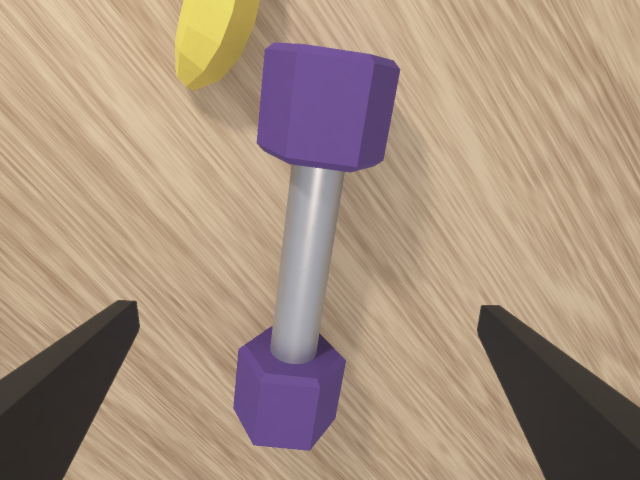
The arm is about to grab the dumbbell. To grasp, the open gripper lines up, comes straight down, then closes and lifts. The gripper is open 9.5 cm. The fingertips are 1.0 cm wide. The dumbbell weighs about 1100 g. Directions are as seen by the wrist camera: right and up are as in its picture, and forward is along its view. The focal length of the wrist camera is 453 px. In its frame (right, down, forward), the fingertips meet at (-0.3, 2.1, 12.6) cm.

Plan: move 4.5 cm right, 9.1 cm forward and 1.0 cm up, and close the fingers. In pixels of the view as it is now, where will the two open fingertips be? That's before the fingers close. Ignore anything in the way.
(309, 261) and (506, 264)

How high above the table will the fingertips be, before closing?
2.5 cm

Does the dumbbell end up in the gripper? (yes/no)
no
